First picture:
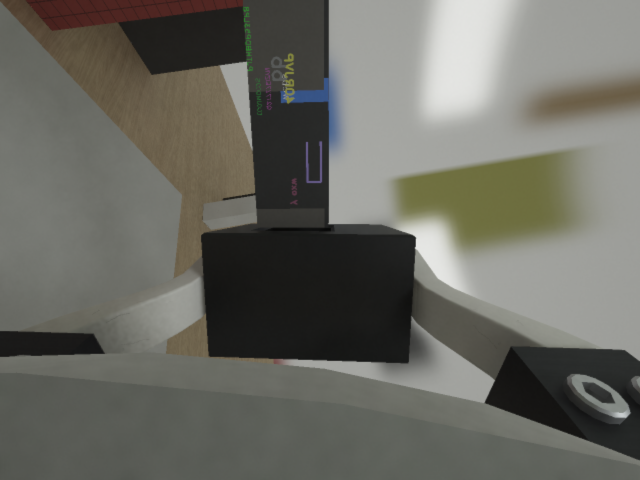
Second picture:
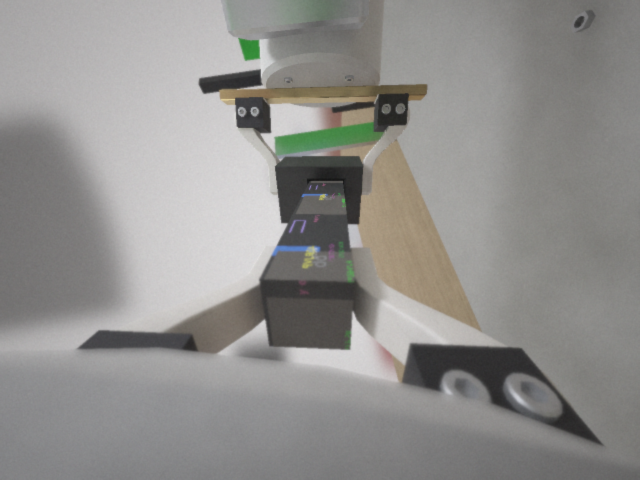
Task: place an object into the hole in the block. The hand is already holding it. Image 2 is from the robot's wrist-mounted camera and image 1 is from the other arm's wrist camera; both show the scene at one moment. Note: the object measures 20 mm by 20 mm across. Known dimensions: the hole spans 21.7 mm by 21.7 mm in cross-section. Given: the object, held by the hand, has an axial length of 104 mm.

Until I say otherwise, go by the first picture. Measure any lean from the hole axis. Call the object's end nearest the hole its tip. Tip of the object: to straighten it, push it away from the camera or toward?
Toward
